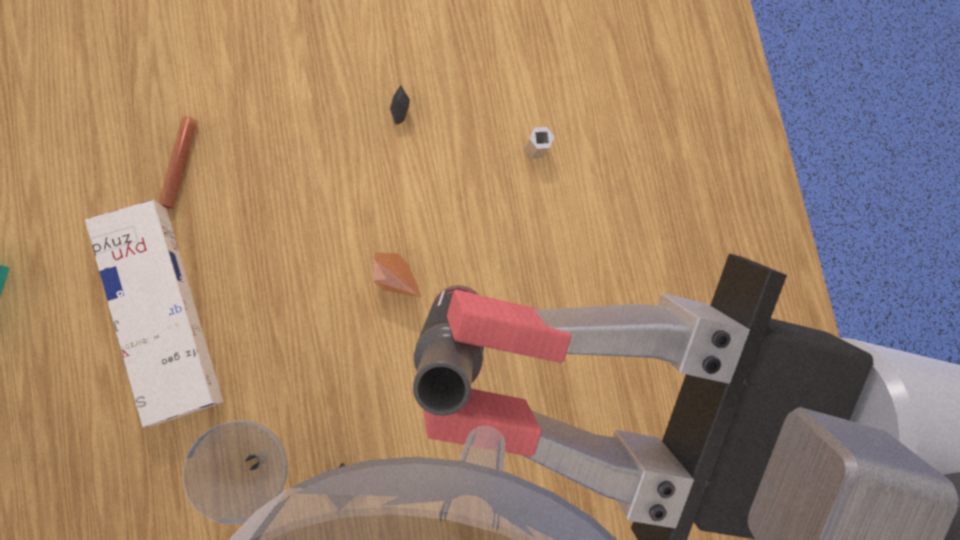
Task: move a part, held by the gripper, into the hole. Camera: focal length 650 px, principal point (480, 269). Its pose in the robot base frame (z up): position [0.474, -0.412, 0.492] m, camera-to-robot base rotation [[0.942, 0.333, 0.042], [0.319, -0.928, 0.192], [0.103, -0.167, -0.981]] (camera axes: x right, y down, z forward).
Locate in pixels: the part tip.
(485, 443)

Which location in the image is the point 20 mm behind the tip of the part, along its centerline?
(475, 493)

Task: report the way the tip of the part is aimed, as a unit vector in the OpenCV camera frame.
[0.11, -0.19, 0.98]

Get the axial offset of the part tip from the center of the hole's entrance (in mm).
30.0

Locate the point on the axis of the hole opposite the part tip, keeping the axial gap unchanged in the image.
(430, 441)

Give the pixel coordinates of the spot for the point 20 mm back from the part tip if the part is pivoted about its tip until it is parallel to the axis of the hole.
(484, 493)

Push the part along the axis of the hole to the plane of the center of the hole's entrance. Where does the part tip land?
(487, 391)

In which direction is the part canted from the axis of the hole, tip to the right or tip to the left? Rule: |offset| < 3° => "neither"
Right

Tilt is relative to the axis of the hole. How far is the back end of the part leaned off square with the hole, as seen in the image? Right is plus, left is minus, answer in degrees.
-4.8°

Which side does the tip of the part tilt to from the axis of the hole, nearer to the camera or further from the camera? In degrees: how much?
0.9° nearer

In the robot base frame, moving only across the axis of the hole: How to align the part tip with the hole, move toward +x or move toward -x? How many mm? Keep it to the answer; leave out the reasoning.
11.5 mm -x

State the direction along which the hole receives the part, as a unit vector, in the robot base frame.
[0.00, 0.37, -0.93]

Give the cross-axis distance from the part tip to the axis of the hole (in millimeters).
12.0
